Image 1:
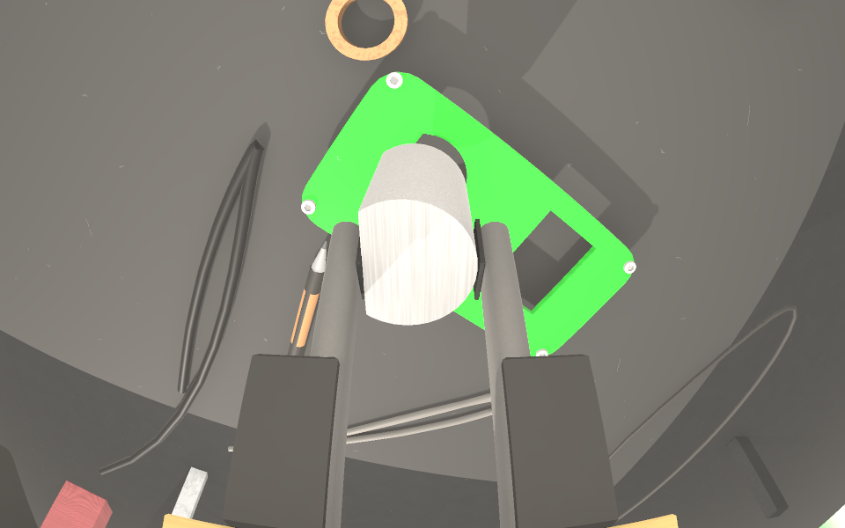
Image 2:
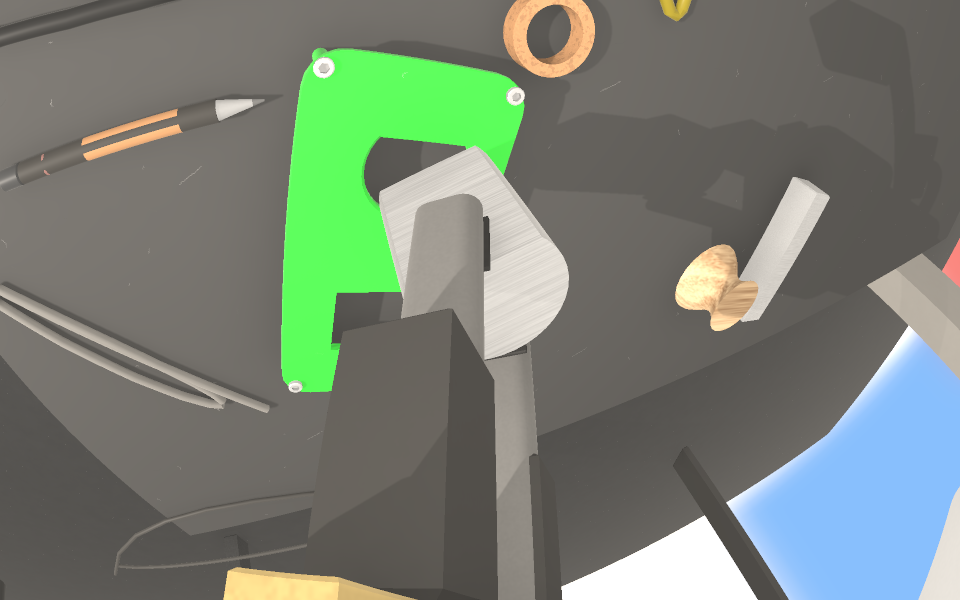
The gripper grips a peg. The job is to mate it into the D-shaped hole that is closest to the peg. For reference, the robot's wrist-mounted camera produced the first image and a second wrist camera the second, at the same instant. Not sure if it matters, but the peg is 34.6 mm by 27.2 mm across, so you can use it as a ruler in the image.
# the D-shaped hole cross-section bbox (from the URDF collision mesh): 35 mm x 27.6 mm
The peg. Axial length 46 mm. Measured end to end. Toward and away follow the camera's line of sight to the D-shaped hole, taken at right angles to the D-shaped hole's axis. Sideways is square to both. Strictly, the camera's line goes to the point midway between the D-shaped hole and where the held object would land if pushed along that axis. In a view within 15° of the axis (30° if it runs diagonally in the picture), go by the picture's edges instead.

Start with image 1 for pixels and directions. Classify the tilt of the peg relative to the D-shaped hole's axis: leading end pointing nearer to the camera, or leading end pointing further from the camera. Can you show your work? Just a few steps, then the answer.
Leading end at (414, 194)
30 mm back along its center line: (408, 235)
If it were straight, that would be at (412, 230)
The difference has a component of 5.6 px further from the camera
At about 3.44 px/mm, that's 5.6 / 3.44 = 1.6 mm
Its back end leans asin(1.6 / 30) = 3° that way, so its leading end points nearer to the camera
Answer: Nearer
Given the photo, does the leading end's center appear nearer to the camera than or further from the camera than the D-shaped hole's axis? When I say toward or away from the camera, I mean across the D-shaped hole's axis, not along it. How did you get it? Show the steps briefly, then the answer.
Image 1: leading end at (414, 194), D-shaped hole at (421, 179)
Image 2: leading end at (440, 196), D-shaped hole at (418, 171)
Let g be the gap along the axis, d the offset away from image 1's camera, and s the offset to the right in image 1
s ≈ -2.6 mm
In image 1 it looks 4.8 mm out along the axis: 0.29 g + 0.96 d + 0.03 s = 4.8
In image 2 it looks 9.0 mm out along the axis: 0.49 g - 0.07 d + 0.87 s = 9.0
Solving: g = 22.7 mm, d = -1.8 mm
Answer: Nearer
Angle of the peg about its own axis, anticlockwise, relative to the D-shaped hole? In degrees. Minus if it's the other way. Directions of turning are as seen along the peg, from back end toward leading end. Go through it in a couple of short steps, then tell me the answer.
Across its leading end, its midline runs from (373, 193) to (455, 194)
Matched to the D-shaped hole, that would run from (380, 171) to (447, 216)
So it's rolled about 36° anticlockwise
Answer: 36
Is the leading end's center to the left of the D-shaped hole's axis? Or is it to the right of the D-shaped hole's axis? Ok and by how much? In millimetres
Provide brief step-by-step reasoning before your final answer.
Leading end at (414, 194), D-shaped hole at (421, 179)
Gap along the axis ≈ 22.7 mm
Pushed straight in, it lands at (415, 175)
Its miss has a component of 6.8 px to the left
Scale that way ≈ 2.64 px/mm
Offset = 6.8 / 2.64 = 2.6 mm
Answer: 2.6 mm left
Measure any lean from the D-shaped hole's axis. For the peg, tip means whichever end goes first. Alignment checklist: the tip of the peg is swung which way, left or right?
right
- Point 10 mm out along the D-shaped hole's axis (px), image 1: (421, 187)
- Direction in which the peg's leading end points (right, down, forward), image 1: [0.04, -0.52, 0.86]
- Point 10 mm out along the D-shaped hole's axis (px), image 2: (426, 185)
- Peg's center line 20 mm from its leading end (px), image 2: (459, 233)
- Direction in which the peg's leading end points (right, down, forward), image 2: [-0.29, -0.63, 0.72]
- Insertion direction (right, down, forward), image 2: [-0.35, -0.63, 0.69]
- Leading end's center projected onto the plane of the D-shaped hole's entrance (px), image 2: (420, 162)
